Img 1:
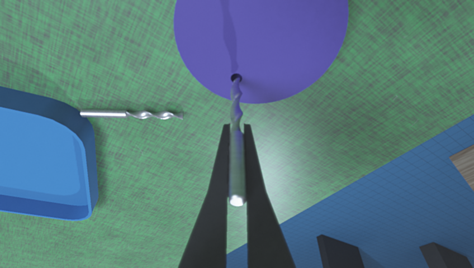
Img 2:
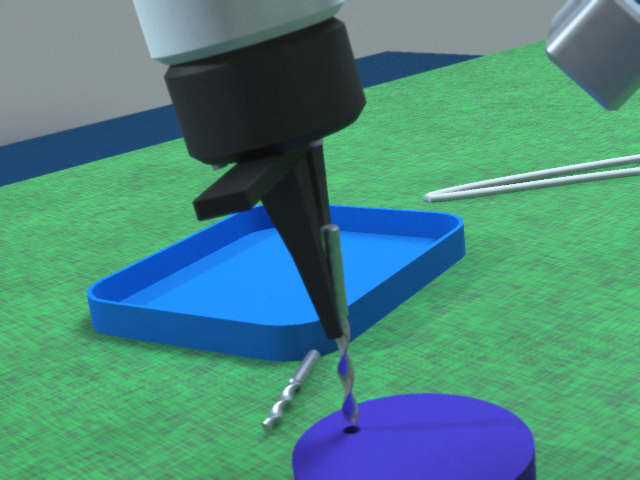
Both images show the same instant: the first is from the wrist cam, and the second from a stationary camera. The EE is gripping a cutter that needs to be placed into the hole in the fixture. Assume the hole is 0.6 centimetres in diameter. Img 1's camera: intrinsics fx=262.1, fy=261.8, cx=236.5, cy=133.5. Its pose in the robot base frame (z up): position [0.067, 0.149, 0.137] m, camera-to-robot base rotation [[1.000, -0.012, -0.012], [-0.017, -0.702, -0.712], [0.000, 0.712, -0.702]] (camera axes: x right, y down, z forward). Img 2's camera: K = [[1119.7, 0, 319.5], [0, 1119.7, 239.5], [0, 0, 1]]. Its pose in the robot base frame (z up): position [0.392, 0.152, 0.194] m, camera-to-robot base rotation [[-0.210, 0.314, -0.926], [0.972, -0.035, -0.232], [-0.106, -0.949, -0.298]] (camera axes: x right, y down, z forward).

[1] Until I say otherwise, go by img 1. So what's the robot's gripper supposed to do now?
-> It's lined up and straight, so guide it straight in.
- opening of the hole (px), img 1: [236, 78]
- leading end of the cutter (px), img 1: [236, 81]
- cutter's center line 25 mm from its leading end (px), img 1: [236, 114]
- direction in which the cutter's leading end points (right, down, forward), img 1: [-0.01, -0.71, 0.70]
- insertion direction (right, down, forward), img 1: [0.00, -0.71, 0.70]
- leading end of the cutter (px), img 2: [351, 420]
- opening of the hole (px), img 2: [351, 429]
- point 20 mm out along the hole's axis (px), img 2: [345, 374]
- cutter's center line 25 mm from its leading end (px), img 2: [343, 351]
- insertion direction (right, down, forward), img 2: [0.11, 0.95, 0.30]
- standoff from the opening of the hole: 3 mm
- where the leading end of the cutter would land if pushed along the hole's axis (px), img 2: [352, 429]
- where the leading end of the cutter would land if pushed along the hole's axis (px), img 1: [236, 78]
